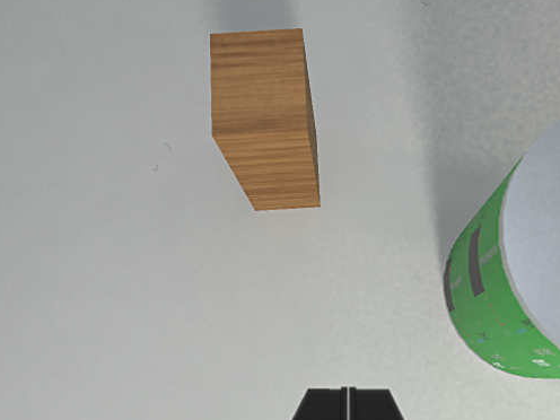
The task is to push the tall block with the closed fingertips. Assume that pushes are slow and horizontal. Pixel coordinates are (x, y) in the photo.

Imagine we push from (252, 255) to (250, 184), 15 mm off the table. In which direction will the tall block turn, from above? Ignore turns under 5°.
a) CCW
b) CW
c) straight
b
